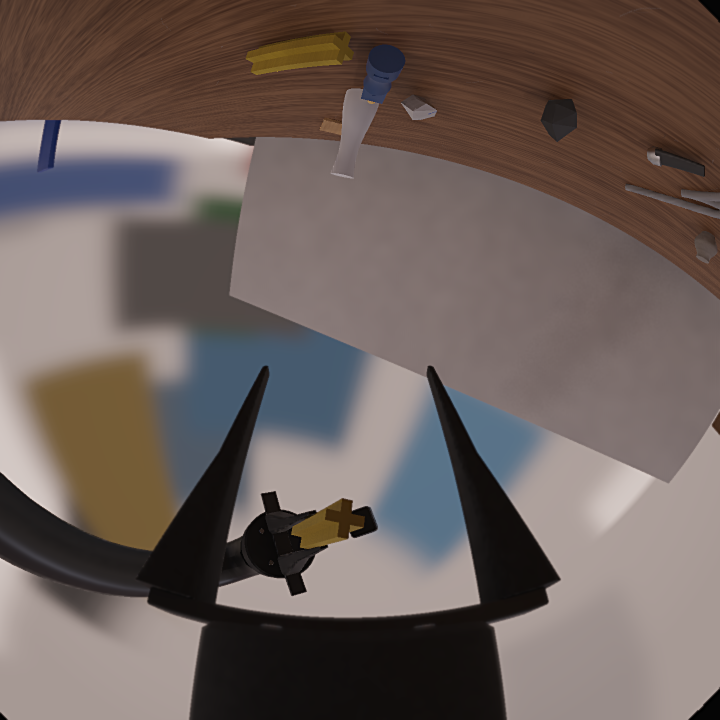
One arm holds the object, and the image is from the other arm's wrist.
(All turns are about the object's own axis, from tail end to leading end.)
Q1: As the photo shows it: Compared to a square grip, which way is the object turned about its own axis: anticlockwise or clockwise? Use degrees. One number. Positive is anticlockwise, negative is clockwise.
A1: -27.2
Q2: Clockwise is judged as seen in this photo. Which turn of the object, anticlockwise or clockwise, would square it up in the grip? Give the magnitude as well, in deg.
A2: 27.2 degrees anticlockwise
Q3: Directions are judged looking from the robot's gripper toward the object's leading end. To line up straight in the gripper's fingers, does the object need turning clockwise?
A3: yes
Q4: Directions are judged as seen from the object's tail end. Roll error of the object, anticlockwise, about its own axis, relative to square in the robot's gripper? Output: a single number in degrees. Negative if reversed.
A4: 27.2
